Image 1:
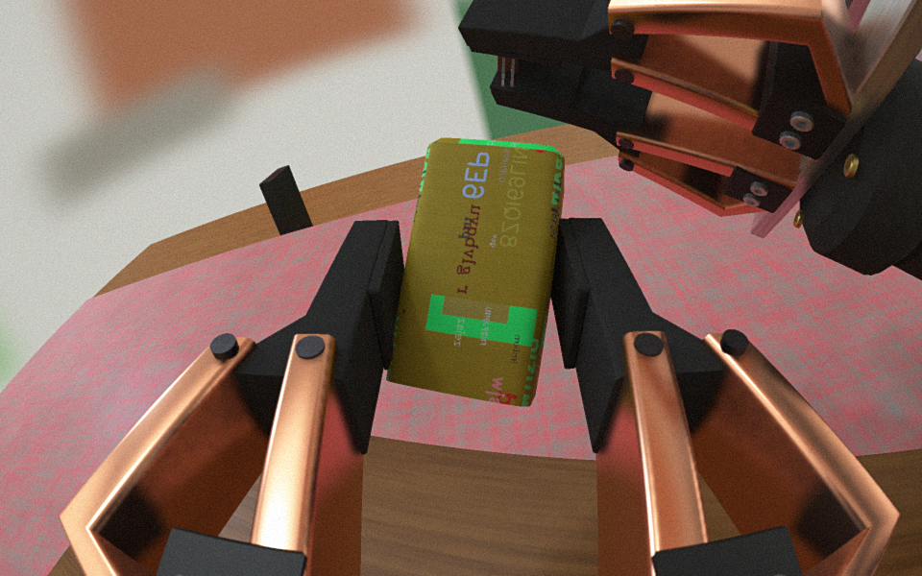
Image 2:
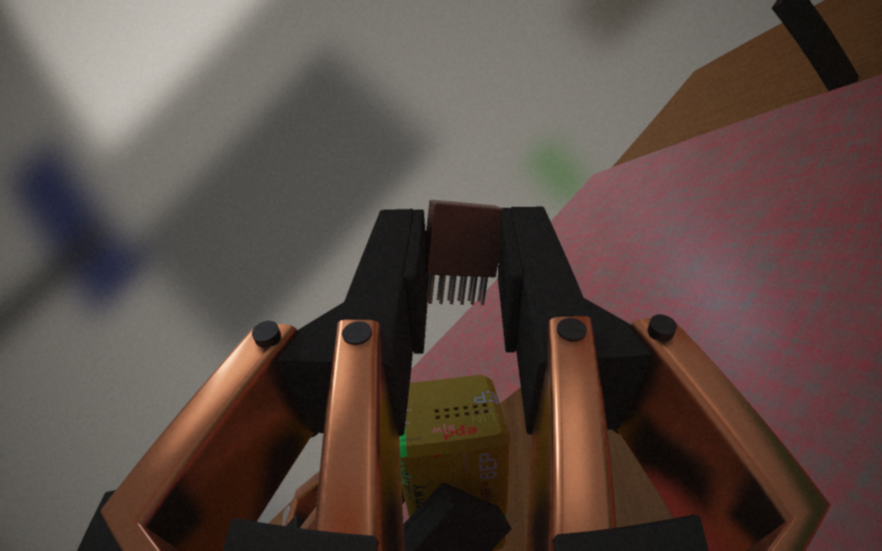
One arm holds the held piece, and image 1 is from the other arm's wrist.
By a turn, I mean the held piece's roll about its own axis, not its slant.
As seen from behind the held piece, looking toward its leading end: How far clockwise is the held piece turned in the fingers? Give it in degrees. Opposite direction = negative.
-16

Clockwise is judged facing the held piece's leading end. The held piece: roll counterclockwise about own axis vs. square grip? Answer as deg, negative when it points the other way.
-16

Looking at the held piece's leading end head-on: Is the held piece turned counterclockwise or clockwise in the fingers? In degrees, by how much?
Clockwise, 16°

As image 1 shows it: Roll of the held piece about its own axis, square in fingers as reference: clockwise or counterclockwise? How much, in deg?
Clockwise, 16°
